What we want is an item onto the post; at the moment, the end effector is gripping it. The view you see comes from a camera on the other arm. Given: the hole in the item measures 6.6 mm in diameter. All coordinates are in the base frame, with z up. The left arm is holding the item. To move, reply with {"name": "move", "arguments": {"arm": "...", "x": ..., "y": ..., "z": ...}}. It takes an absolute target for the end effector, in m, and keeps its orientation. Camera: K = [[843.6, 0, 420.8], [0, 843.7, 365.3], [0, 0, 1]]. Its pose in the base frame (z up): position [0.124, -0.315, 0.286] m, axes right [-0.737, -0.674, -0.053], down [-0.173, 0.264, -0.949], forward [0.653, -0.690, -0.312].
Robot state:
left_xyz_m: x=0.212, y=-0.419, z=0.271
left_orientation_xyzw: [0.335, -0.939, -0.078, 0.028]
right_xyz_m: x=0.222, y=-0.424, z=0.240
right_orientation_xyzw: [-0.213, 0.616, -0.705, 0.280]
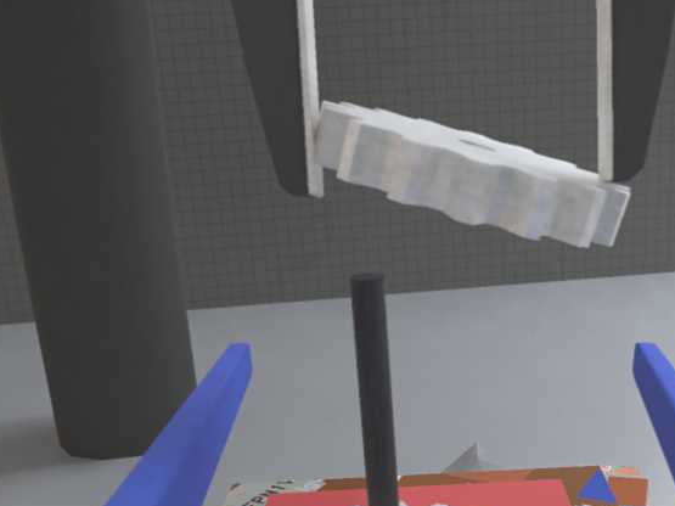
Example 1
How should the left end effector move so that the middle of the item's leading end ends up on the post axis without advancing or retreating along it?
{"name": "move", "arguments": {"arm": "left", "x": 0.224, "y": -0.408, "z": 0.271}}
